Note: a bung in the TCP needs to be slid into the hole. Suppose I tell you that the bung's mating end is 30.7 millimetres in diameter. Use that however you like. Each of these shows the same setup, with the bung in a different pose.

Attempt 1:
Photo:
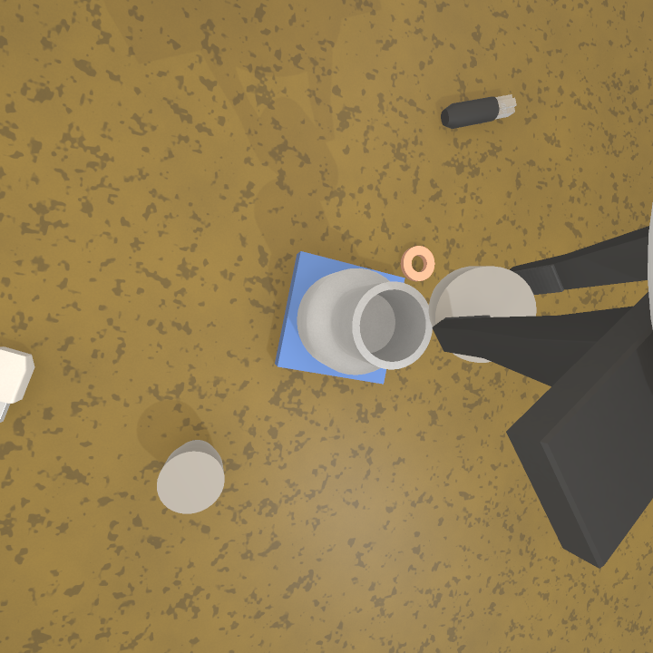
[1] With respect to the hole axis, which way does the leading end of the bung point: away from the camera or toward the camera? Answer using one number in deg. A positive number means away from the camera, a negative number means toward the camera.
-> 19
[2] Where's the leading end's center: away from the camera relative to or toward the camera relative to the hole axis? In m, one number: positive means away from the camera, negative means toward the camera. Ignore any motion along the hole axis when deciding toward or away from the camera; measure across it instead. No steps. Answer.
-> 0.023
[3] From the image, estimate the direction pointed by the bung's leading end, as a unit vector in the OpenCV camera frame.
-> [0.06, -0.23, 0.97]

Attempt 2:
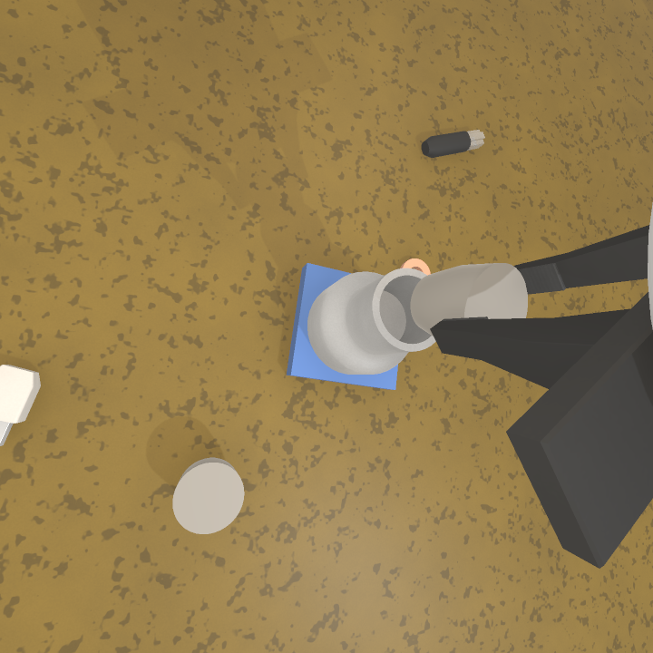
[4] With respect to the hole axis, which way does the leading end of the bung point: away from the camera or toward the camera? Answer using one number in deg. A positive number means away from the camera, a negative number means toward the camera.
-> -6
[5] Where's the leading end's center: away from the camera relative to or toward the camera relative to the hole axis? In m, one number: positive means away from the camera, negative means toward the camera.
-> 0.000
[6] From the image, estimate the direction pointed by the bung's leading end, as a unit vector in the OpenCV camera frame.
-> [-0.49, -0.17, 0.86]

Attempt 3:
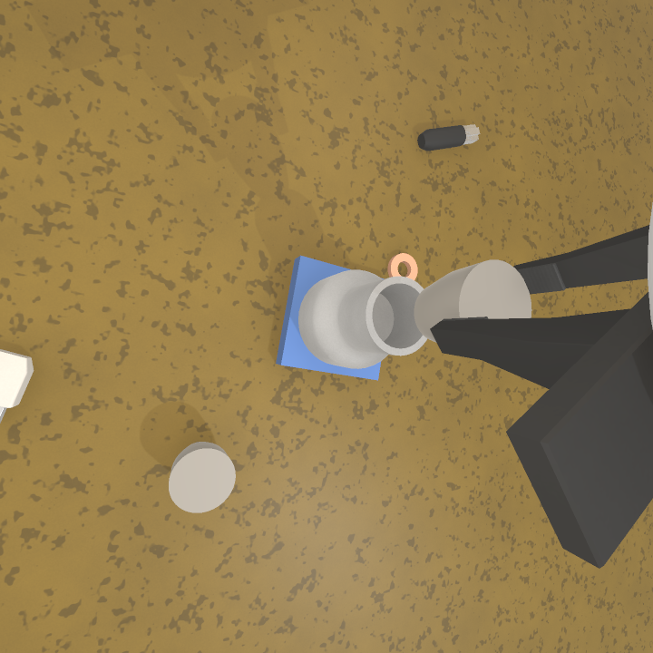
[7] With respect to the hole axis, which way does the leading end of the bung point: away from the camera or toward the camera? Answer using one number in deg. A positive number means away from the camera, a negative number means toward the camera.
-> 0
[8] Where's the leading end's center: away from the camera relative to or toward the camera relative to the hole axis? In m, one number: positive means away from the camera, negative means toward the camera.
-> 0.000
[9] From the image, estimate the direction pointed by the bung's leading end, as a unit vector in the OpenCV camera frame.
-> [-0.38, 0.01, 0.92]

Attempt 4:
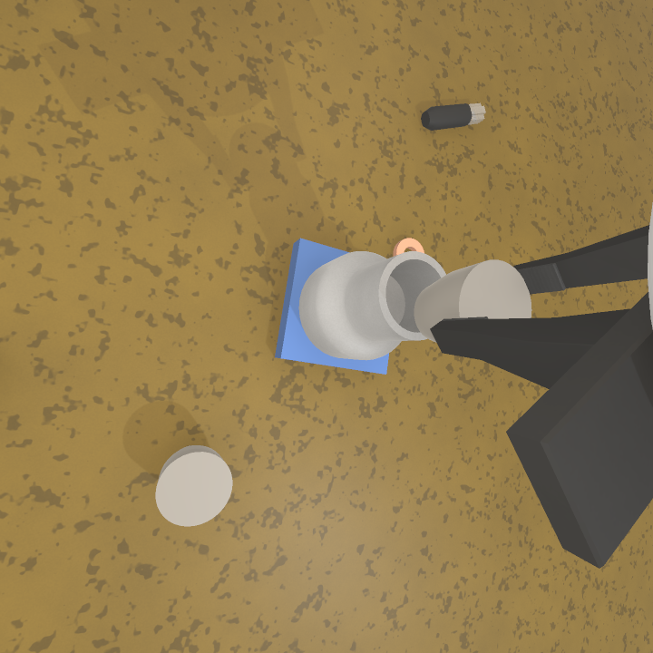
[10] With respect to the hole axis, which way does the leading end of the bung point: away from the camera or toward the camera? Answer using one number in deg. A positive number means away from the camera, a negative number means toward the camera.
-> 1
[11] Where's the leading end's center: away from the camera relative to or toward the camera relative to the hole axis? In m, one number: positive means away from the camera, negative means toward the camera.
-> 0.003
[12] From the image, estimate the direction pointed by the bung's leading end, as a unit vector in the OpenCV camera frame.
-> [-0.38, 0.01, 0.92]

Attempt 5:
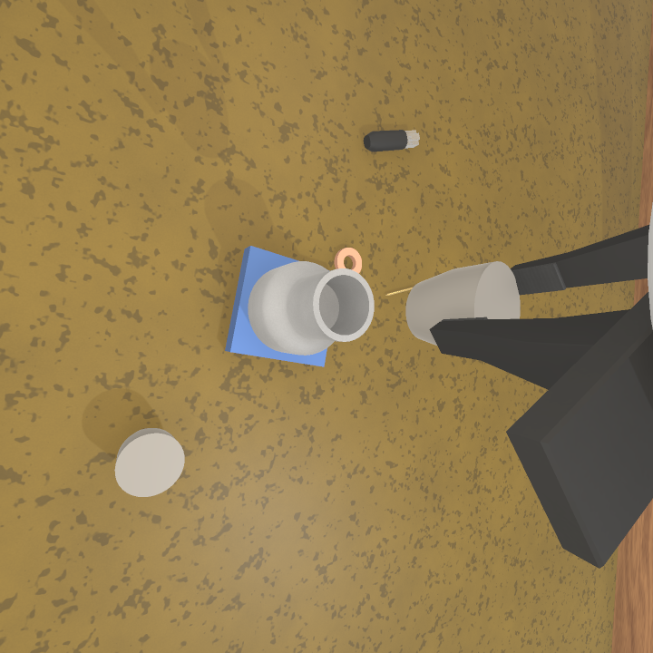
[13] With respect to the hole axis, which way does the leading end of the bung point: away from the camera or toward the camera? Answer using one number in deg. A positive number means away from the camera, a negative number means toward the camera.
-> -9
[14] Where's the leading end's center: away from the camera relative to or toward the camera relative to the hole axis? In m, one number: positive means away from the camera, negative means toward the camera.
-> 0.003
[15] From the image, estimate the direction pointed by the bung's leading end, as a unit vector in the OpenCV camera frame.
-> [-0.63, -0.03, 0.77]

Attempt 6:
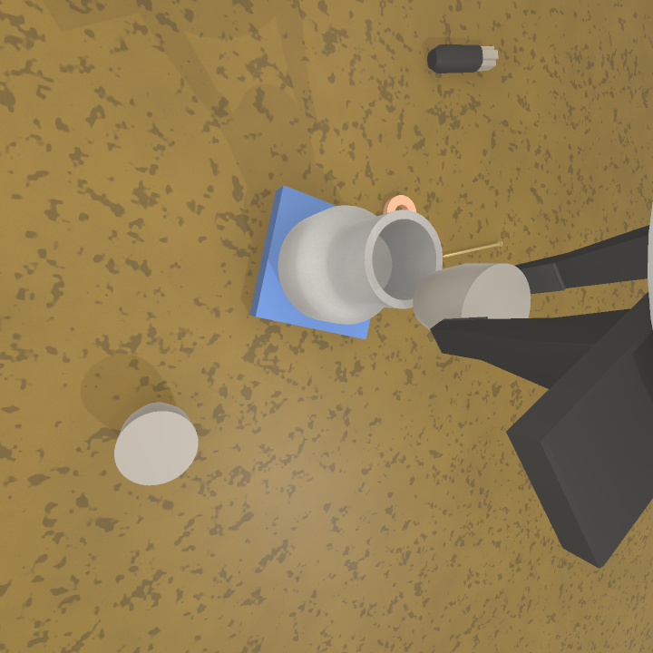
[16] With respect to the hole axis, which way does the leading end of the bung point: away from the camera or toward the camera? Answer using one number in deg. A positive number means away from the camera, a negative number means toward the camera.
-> 1
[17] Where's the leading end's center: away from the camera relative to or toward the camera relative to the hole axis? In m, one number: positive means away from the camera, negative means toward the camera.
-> 0.014
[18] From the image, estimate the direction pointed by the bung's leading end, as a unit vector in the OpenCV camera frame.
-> [-0.43, -0.22, 0.88]

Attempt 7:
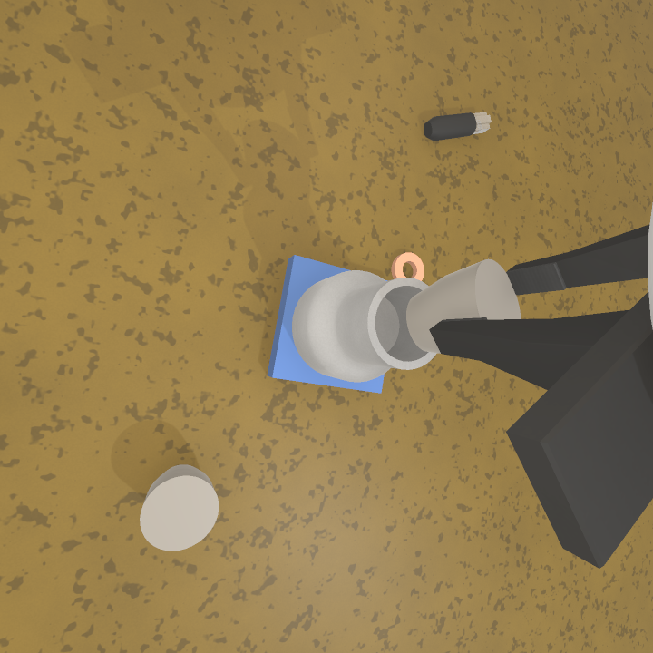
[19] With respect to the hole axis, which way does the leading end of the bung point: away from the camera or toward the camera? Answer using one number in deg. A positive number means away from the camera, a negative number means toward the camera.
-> -19
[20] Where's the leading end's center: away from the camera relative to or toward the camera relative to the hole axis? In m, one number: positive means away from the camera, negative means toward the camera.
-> 0.003
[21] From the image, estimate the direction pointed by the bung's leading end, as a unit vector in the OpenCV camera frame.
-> [-0.65, 0.18, 0.74]

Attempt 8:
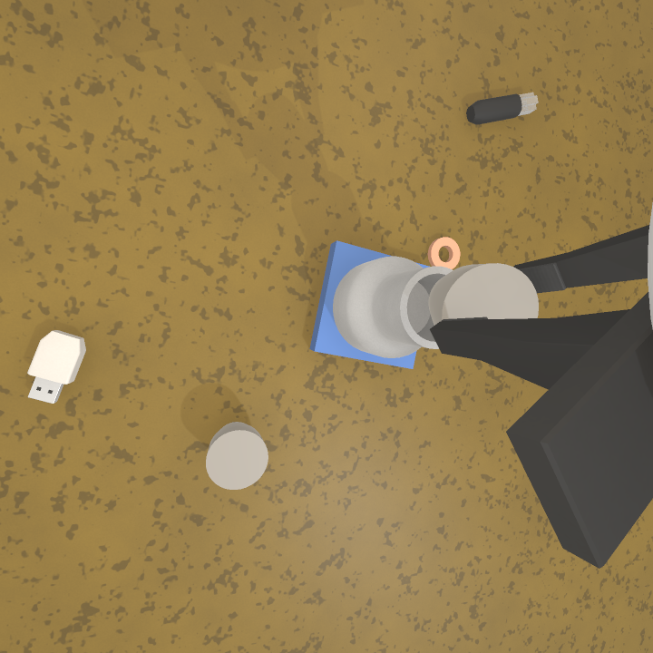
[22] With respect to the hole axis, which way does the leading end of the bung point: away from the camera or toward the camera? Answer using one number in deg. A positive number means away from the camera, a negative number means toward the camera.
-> 15
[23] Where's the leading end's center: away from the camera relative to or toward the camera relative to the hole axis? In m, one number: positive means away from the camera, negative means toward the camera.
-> -0.002
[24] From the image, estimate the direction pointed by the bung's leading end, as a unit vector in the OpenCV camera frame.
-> [-0.03, -0.21, 0.98]
